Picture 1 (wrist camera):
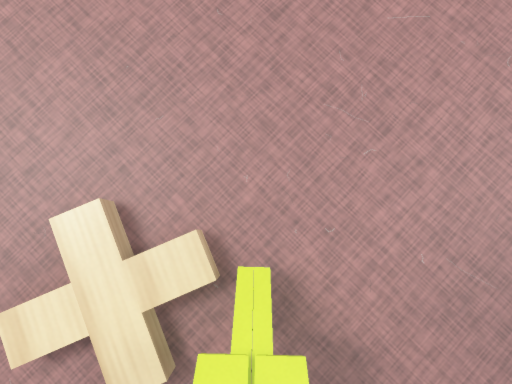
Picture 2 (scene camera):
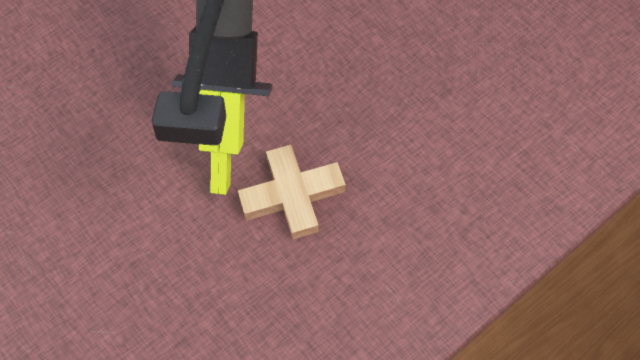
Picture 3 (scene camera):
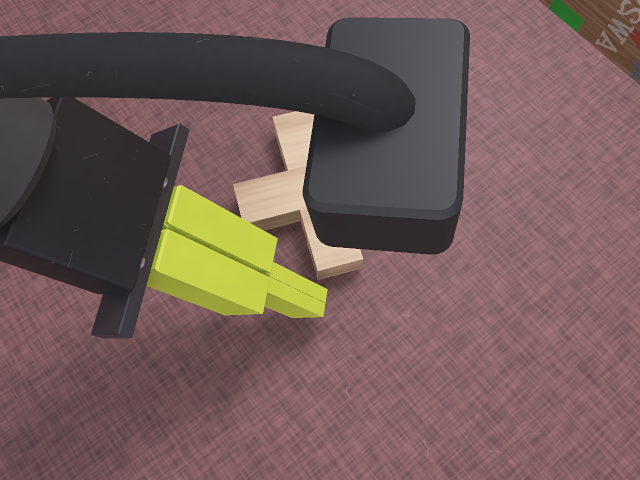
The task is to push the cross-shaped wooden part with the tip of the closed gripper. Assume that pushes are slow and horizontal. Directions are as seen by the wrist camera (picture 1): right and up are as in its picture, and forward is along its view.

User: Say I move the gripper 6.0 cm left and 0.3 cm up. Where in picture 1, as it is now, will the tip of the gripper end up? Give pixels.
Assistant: [129, 274]

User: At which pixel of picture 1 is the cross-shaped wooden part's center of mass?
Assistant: [113, 294]

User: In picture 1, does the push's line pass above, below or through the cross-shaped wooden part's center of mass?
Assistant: Above it

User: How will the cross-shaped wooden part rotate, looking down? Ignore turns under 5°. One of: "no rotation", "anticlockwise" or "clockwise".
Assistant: anticlockwise

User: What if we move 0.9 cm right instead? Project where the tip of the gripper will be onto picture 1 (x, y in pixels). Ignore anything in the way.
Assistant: [273, 281]
